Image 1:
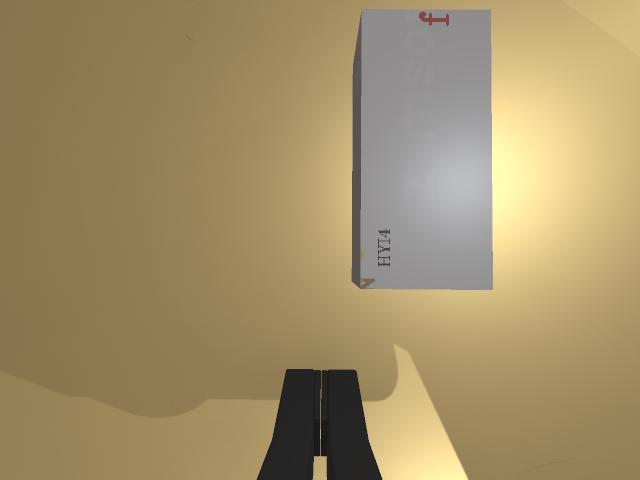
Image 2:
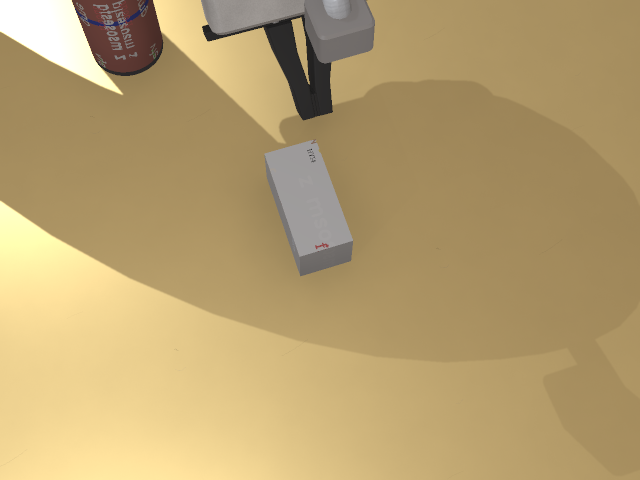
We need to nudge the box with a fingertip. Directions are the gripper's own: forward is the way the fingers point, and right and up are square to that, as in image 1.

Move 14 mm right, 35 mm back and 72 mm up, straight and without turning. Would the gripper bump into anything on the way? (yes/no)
no

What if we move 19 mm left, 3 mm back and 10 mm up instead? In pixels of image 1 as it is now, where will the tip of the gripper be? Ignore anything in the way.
[259, 376]

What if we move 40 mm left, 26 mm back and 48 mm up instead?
[135, 345]

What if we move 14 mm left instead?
[276, 388]
